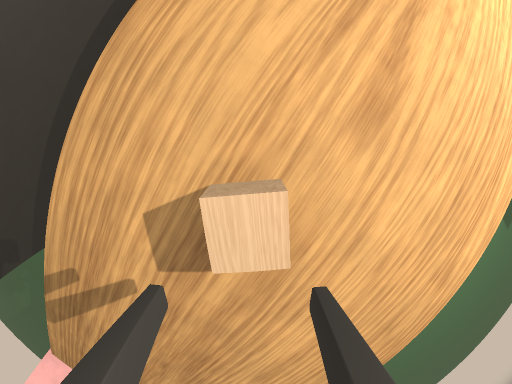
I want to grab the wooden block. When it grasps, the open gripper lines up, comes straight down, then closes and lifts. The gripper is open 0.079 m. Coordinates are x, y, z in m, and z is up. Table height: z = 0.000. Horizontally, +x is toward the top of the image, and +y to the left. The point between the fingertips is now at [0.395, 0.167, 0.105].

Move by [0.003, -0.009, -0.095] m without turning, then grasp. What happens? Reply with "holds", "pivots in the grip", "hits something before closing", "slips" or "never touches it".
holds

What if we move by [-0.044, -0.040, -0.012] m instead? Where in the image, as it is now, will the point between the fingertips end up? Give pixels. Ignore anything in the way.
[300, 333]

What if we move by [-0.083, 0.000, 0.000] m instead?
[242, 376]

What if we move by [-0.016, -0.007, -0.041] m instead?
[250, 279]

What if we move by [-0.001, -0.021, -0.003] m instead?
[275, 298]

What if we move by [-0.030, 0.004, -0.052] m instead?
[236, 284]

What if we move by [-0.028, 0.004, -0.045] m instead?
[236, 288]

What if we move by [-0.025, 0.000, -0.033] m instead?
[240, 295]

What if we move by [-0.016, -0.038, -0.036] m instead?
[294, 282]
